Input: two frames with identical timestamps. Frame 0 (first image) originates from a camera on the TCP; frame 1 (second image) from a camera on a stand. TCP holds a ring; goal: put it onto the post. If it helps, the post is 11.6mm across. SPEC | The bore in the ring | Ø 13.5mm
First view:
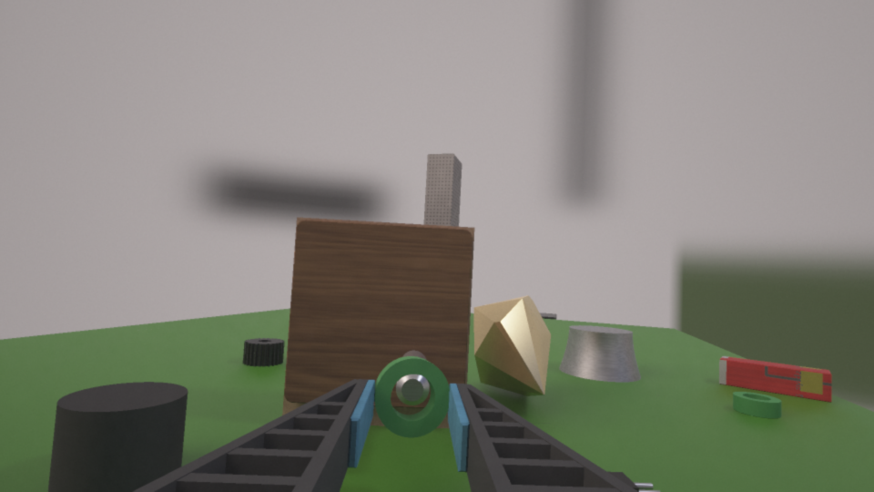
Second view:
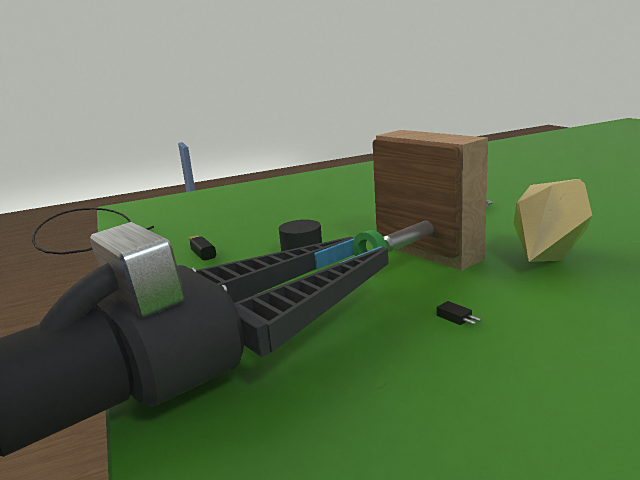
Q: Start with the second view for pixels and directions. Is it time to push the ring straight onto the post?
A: No. Tilt the ring's tail end 9° farther from the camera, pivoting on its leading end. Move the ring 2.0 mm down in the image. Then push it straight on.
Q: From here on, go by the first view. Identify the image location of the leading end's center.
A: (409, 392)
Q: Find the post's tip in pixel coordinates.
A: (412, 390)
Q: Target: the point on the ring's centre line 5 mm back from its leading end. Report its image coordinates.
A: (411, 395)
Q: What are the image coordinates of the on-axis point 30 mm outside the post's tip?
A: (411, 418)
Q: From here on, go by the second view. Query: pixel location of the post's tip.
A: (385, 244)
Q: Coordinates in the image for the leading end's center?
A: (373, 246)
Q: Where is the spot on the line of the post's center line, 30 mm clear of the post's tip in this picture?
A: (353, 257)
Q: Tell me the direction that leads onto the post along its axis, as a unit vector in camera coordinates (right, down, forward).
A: [0.77, -0.28, 0.58]
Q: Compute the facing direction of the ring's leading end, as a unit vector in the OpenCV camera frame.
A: [0.69, -0.20, 0.70]
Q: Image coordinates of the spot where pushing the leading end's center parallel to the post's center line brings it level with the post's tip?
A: (384, 242)
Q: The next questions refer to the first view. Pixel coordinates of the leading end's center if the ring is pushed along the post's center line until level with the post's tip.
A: (410, 384)
